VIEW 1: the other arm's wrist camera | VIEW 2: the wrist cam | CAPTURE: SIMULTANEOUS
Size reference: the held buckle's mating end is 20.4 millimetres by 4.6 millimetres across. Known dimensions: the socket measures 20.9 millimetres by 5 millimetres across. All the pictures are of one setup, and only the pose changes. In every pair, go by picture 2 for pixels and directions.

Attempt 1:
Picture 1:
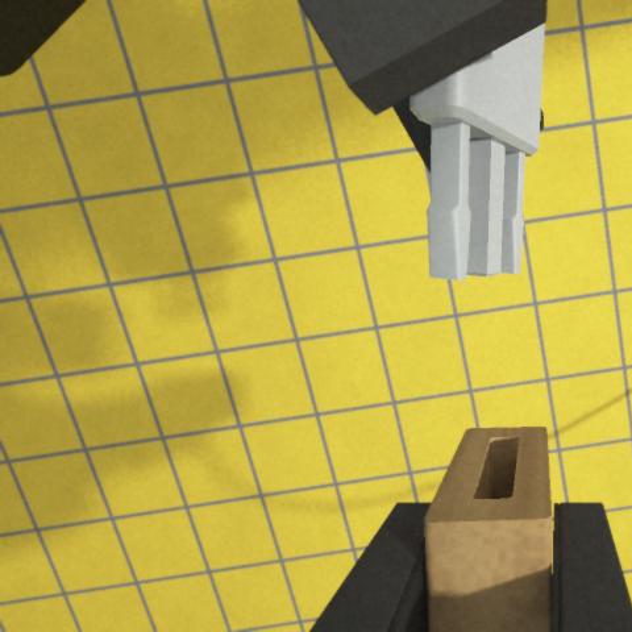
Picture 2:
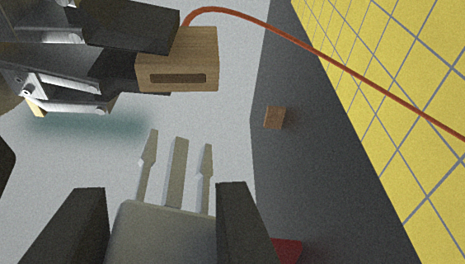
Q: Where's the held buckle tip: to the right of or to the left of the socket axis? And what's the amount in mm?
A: 2.1 mm right

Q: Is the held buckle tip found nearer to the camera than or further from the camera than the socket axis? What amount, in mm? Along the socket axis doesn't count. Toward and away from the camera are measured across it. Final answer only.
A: 2.7 mm nearer

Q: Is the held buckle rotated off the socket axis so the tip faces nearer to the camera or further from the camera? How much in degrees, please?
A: 4° nearer

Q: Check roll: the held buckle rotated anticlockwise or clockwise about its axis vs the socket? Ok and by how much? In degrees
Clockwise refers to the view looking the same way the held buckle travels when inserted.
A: 23° clockwise

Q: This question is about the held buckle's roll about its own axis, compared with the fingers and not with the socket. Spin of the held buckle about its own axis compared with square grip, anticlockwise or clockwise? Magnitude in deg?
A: 22° clockwise

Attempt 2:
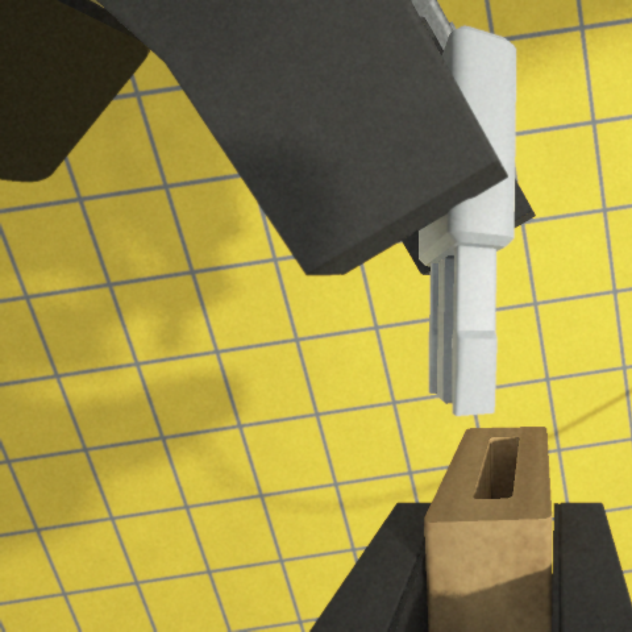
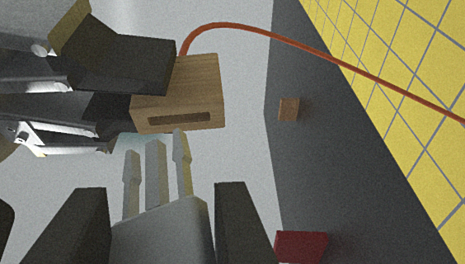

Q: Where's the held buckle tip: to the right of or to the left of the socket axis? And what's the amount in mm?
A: 6.8 mm left

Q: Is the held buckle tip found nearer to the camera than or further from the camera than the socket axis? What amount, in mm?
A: 3.5 mm nearer

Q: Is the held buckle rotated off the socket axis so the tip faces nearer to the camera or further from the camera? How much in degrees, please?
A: 0°

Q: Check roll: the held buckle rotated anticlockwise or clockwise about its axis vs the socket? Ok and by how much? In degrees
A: 23° anticlockwise

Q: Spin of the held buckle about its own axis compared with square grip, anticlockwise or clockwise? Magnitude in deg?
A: 28° anticlockwise

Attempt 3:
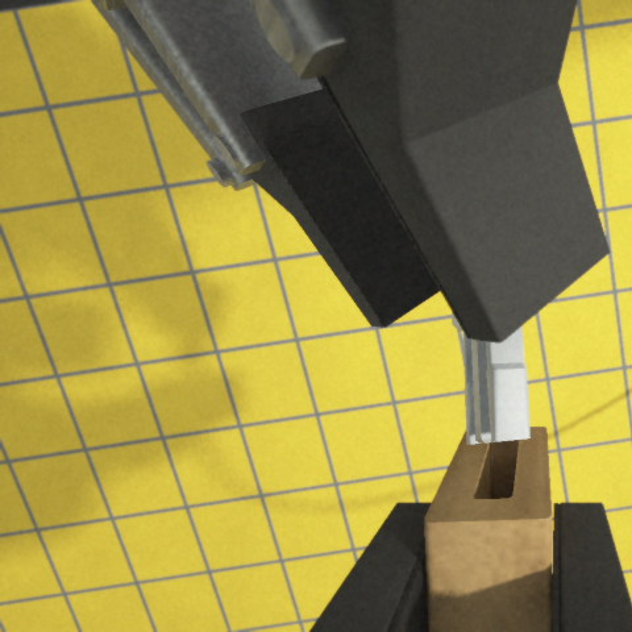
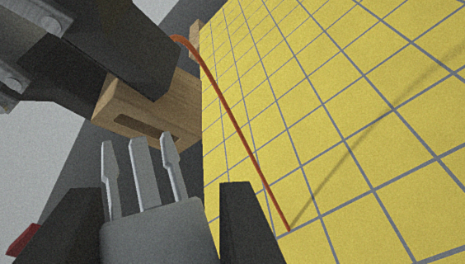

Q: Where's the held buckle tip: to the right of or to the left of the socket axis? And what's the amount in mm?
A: 2.8 mm left

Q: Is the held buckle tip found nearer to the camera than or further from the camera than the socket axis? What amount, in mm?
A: 1.6 mm nearer

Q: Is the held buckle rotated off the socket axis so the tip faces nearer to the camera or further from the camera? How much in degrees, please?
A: 5° nearer

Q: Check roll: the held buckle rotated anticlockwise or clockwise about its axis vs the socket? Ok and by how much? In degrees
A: 20° anticlockwise

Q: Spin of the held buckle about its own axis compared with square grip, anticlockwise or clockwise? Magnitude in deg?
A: 21° clockwise

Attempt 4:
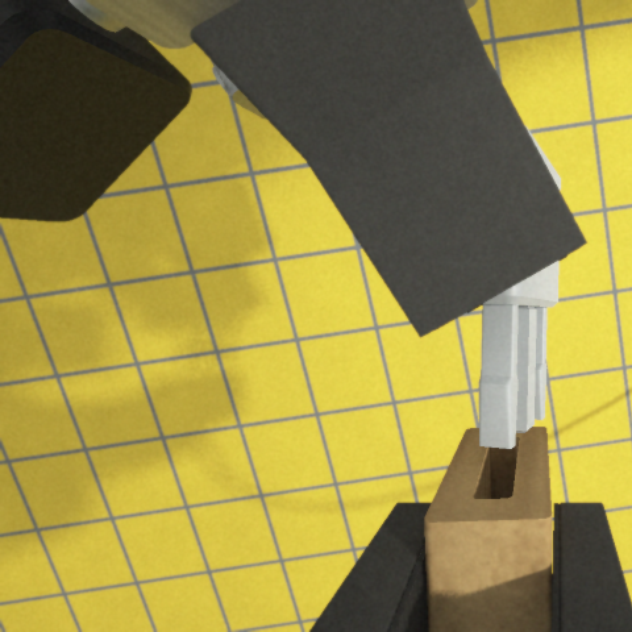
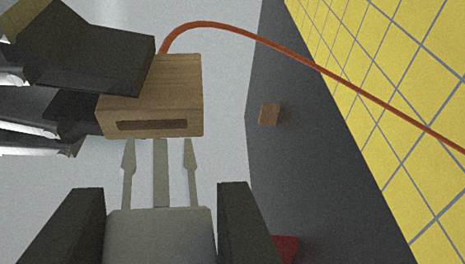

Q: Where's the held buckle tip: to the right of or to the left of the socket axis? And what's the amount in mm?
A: 2.4 mm right

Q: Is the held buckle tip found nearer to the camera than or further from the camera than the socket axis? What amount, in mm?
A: 2.0 mm further

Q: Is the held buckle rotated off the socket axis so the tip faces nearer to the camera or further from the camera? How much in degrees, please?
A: 1° nearer

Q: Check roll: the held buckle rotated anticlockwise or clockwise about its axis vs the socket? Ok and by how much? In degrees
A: 15° clockwise

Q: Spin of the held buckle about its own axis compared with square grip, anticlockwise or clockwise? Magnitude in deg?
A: 15° clockwise
